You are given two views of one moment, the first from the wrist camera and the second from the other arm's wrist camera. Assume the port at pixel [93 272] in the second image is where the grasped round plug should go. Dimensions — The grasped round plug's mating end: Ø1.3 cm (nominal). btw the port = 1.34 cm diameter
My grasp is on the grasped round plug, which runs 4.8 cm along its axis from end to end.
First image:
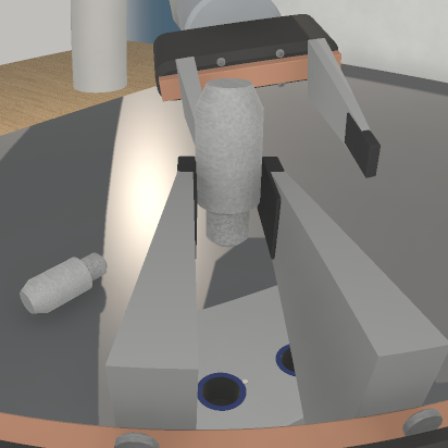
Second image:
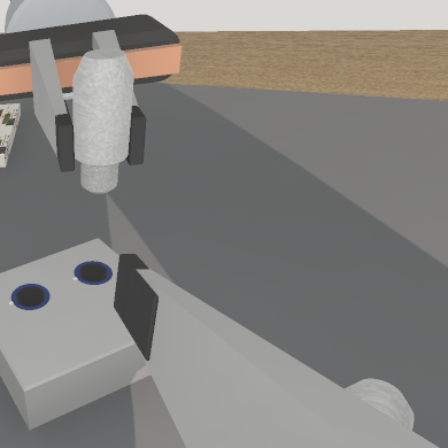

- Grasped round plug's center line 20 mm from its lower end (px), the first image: [228, 179]

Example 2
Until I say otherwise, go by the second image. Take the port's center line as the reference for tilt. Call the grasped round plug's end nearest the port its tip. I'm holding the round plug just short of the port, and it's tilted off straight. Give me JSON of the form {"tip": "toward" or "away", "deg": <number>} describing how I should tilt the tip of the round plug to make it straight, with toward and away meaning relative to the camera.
{"tip": "toward", "deg": 2}

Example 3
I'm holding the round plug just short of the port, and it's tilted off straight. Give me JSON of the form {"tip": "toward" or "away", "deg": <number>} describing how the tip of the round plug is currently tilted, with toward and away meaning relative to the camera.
{"tip": "away", "deg": 2}
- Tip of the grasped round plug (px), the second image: [98, 187]
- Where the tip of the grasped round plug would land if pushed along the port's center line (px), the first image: [219, 356]

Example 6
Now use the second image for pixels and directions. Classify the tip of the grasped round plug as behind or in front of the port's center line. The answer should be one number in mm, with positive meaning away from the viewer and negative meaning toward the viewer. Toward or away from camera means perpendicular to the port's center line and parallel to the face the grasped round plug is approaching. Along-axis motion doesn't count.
-16.5

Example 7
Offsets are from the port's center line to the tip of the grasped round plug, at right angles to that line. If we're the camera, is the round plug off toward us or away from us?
toward us
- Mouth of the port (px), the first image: [221, 391]
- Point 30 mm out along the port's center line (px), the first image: [226, 333]
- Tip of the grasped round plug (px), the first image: [227, 239]
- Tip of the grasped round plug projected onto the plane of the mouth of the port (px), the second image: [98, 297]
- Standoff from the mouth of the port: 54.5 mm
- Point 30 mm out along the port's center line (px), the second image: [92, 218]
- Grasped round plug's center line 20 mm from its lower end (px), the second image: [100, 137]

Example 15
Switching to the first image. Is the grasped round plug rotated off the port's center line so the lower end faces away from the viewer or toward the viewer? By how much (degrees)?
Toward, 2 degrees
